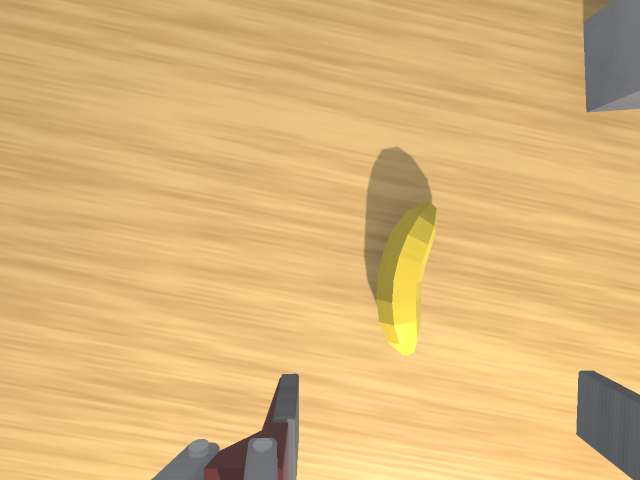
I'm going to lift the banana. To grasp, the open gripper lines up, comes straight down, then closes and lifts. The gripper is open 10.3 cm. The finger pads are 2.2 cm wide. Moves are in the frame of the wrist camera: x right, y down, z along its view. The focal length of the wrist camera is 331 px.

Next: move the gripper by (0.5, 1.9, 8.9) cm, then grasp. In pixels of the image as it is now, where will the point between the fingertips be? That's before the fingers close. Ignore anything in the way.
(395, 365)

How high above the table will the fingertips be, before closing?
0.8 cm

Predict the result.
It slips out of the fingers as they lift.

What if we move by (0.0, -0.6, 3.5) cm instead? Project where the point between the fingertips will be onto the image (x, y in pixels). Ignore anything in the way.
(412, 355)

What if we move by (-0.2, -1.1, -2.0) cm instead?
(457, 401)
